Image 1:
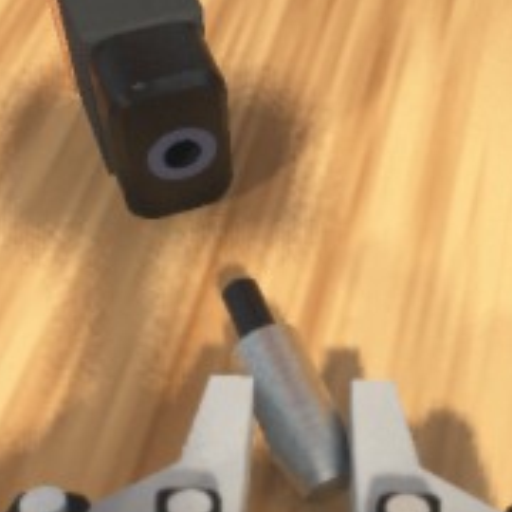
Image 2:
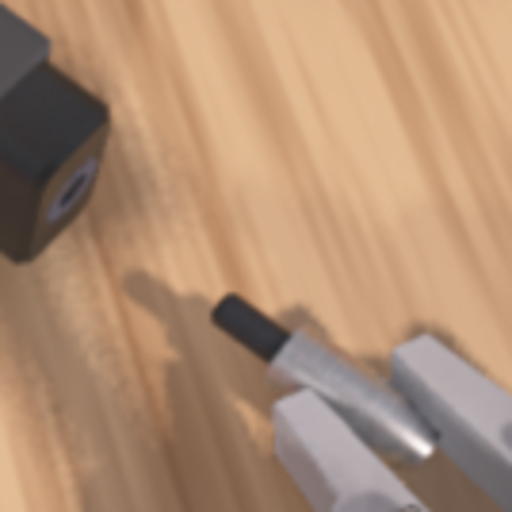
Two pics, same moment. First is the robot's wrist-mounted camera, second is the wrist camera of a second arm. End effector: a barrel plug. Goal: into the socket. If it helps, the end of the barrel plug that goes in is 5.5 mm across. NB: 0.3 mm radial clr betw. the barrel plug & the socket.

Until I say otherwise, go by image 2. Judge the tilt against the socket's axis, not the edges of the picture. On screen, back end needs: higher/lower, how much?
Lower, 2°
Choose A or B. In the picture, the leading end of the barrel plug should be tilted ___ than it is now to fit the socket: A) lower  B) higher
B
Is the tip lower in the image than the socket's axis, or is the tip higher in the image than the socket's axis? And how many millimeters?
0 mm
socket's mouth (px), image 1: (182, 154)
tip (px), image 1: (237, 286)
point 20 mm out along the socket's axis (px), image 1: (223, 252)
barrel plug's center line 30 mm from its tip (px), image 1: (319, 464)
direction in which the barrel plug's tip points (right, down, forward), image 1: [-0.40, -0.77, 0.51]
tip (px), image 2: (218, 304)
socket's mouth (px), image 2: (72, 190)
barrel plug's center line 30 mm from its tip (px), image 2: (402, 438)
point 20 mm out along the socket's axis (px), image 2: (183, 276)
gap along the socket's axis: 26 mm
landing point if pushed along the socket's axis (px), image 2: (72, 191)
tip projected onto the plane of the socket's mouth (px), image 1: (182, 155)
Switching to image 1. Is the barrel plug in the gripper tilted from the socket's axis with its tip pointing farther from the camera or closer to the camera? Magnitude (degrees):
farther, 1°
